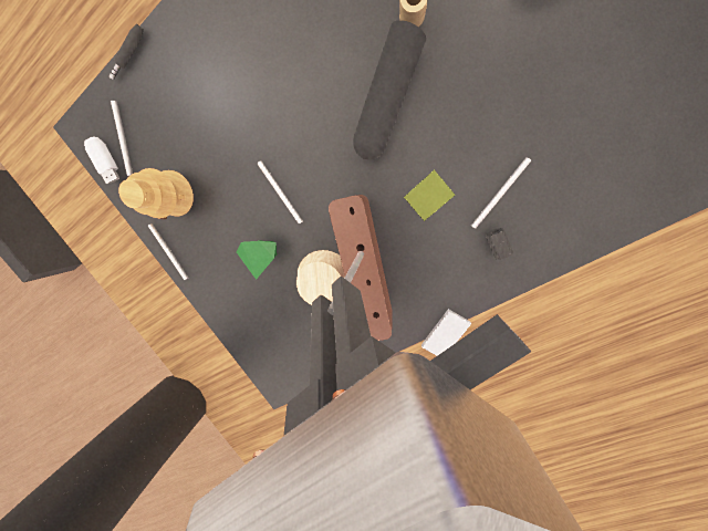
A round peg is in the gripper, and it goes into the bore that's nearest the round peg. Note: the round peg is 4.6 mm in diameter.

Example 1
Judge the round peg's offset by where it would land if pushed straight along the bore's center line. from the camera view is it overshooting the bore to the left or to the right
to the right

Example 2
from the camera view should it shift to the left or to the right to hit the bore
to the left

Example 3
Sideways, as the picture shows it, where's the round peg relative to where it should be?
Too far right

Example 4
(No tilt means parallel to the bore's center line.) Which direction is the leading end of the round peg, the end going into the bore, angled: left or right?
right

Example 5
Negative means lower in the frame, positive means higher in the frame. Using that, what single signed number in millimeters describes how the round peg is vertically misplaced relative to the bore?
-1.5 mm

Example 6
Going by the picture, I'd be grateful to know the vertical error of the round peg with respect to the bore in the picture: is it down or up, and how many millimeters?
Down, 1.5 mm

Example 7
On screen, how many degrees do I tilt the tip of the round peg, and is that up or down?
16°, down

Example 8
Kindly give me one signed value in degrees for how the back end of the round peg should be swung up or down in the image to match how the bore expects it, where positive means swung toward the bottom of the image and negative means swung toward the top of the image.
-16°

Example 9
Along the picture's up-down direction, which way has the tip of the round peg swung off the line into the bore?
Upward
